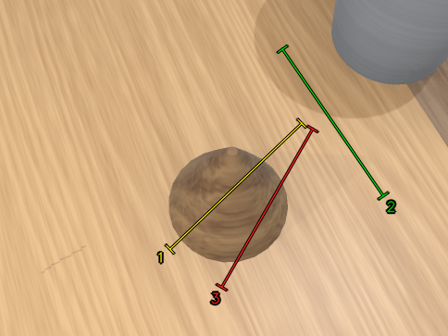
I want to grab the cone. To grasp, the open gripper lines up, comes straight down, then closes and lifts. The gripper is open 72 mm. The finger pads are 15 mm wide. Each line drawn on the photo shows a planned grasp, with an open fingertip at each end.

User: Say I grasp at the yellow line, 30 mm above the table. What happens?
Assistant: It's held firmly, and lifts cleanly.
